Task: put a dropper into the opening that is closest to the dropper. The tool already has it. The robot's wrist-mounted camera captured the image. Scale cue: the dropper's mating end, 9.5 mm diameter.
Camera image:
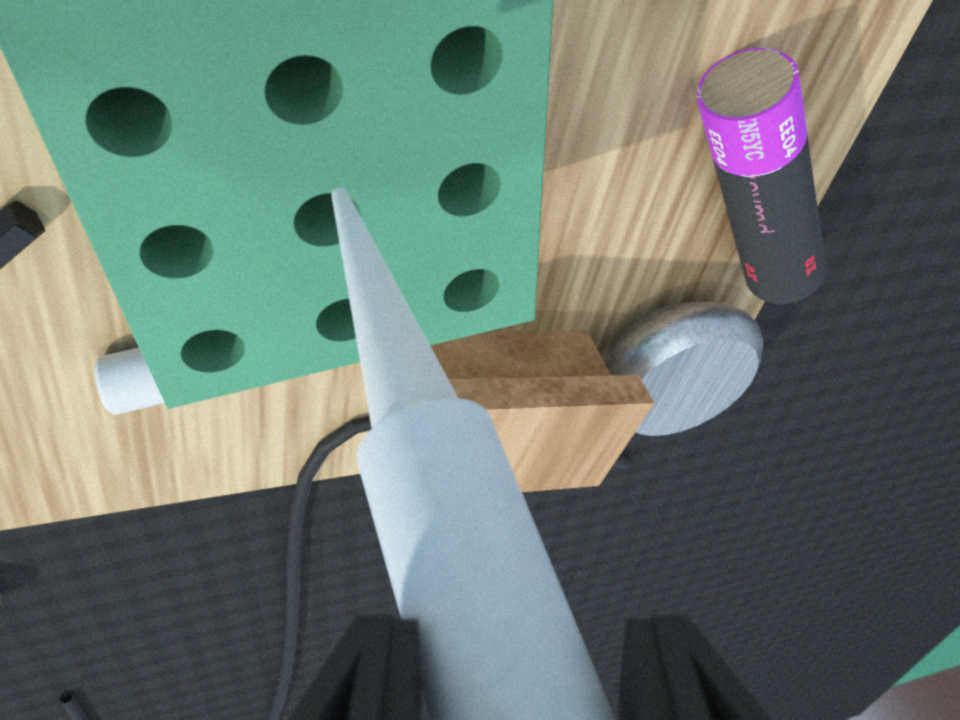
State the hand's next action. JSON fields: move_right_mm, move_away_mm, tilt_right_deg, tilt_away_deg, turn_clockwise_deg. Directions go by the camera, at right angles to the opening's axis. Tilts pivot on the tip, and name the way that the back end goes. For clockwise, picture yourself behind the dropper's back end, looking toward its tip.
{"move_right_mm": -0.1, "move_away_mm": -0.1, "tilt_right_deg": 0, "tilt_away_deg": 0, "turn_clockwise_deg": 0}
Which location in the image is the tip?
[339, 193]
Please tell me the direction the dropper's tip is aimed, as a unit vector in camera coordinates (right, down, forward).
[-0.31, -0.73, 0.61]
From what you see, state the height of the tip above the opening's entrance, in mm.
23
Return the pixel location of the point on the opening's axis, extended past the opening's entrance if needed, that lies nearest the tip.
[338, 193]
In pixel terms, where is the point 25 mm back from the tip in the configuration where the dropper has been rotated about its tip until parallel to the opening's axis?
[388, 338]
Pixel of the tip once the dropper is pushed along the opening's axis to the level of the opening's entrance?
[304, 91]
